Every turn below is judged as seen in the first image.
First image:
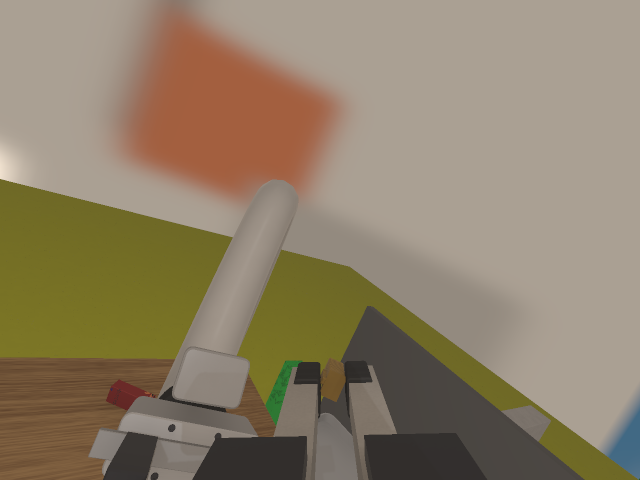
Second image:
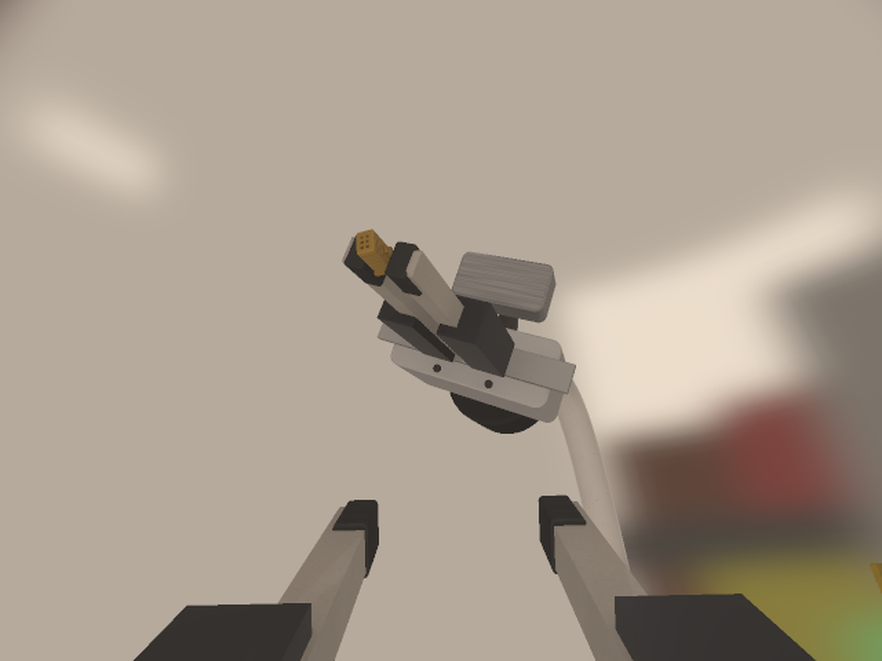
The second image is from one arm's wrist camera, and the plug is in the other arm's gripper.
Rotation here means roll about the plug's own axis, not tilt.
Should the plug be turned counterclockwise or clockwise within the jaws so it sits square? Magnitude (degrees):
25.7° counterclockwise
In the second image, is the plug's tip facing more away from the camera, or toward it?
toward
